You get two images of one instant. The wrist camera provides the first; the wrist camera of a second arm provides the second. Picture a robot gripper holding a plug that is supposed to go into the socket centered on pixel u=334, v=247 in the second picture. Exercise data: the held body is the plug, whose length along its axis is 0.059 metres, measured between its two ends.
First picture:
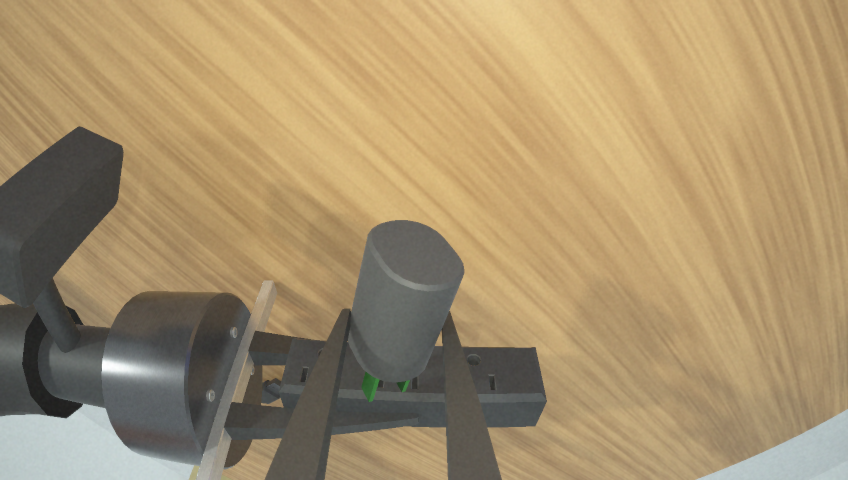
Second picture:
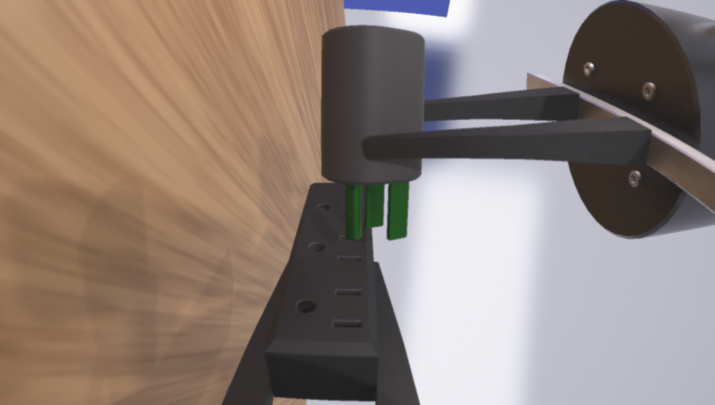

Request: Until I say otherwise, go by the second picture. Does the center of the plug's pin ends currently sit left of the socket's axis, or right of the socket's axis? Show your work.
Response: Tip at (370, 235), socket at (334, 247)
Gap along the axis ≈ 9.0 mm
Pushed straight in, it lands at (369, 260)
Its miss has a component of 35.1 px right
Scale that way ≈ 3.14 px/mm
Offset = 35.1 / 3.14 = 11.2 mm
So: Right
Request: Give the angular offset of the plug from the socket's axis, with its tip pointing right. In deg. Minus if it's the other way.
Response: +1
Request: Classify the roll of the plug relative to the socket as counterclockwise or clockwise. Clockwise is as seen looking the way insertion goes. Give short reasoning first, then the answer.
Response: Across its tip, its midline runs from (346, 239) to (393, 231)
Matched to the socket, that would run from (343, 235) to (397, 235)
So it's rolled about 29° counterclockwise
So: Counterclockwise
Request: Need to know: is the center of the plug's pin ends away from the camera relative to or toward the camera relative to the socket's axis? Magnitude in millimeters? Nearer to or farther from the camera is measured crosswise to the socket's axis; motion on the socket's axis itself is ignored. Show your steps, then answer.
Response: The second picture: tip at (370, 235), socket at (334, 247)
The first picture: tip at (377, 378), socket at (398, 369)
Let g be the gap along the axis, d the offset away from the second picture's camera, and s the offset to the right in the second picture
s ≈ 11.2 mm
In the second picture it looks 3.4 mm out along the axis: 0.85 g + 0.53 d - 0.03 s = 3.4
In the first picture it looks -7.4 mm across the axis (right is positive): 1.0 d - 0.02 s = -7.4
Solving: g = 8.9 mm, d = -7.2 mm
So: 7.2 mm toward
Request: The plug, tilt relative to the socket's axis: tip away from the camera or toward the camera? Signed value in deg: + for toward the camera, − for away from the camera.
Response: +11
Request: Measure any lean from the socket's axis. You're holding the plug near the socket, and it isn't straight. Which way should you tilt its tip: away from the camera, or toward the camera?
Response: away
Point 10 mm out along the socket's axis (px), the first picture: (398, 353)
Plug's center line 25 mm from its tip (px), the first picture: (391, 332)
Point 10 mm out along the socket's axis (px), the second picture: (334, 220)
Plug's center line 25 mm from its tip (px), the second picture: (372, 151)
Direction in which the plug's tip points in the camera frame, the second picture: [-0.01, 0.97, 0.24]
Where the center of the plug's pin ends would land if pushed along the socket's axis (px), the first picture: (377, 392)
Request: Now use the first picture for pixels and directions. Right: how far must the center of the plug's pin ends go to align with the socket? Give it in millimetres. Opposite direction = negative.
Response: +7.8
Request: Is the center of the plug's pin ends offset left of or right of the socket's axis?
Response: Left
